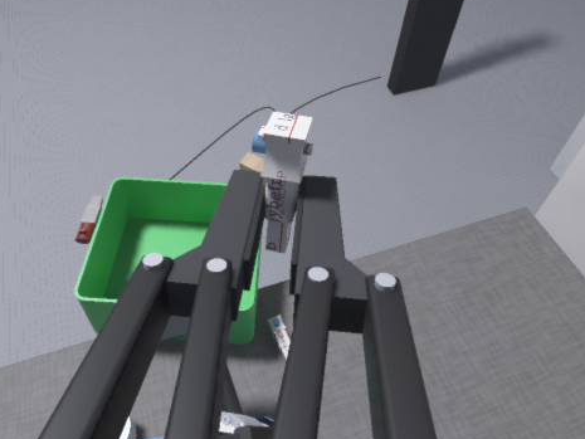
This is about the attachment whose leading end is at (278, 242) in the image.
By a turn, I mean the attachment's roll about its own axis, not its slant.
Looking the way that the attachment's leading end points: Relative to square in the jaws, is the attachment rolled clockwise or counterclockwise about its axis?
Clockwise
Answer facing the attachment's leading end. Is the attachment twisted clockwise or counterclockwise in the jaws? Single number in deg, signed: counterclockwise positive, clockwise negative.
6
